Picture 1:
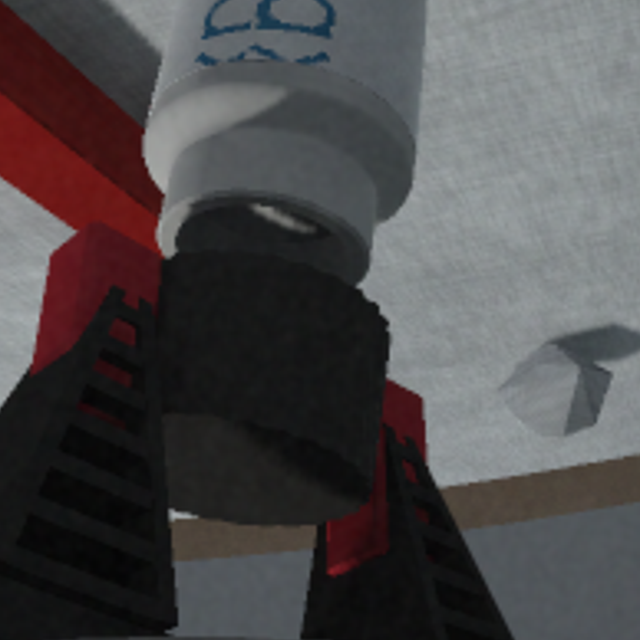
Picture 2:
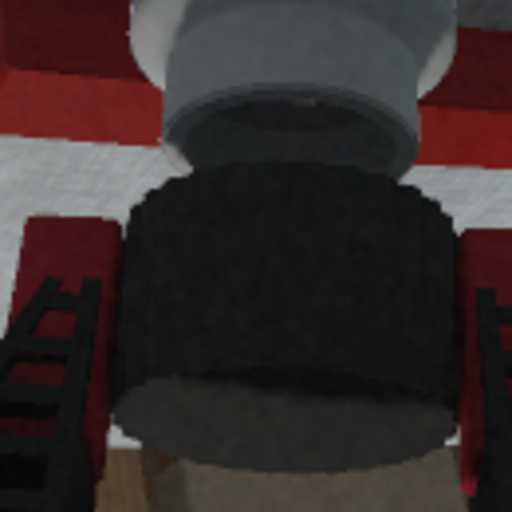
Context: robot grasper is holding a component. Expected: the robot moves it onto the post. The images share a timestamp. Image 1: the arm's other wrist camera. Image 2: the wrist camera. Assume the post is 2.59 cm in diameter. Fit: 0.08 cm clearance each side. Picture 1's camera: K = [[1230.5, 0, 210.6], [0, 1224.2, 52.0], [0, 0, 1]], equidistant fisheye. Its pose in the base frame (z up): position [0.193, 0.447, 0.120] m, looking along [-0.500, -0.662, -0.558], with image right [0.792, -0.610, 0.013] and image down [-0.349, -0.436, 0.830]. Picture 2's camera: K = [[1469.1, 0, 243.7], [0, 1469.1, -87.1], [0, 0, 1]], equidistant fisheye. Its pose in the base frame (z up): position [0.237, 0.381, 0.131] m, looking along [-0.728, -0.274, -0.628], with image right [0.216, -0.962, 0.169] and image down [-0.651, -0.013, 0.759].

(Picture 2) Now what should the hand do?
It's lined up and straight, so guide it straight on.
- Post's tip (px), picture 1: (262, 254)
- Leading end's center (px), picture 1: (253, 323)
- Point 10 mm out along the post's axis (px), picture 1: (249, 327)
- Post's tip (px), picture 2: (289, 153)
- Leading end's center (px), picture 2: (291, 237)
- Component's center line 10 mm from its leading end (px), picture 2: (287, 332)
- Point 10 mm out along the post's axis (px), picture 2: (286, 243)
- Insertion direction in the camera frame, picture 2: [0.04, -0.79, 0.62]
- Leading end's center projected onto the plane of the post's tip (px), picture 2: (293, 154)
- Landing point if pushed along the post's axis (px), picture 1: (265, 256)
